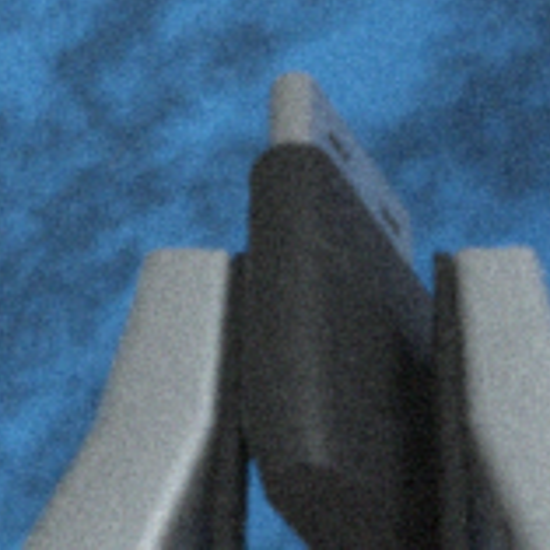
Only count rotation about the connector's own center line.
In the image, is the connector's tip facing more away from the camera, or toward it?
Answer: Away
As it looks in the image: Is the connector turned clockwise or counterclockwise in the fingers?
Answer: Counterclockwise
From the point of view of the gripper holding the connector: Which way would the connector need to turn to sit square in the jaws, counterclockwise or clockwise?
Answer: Clockwise
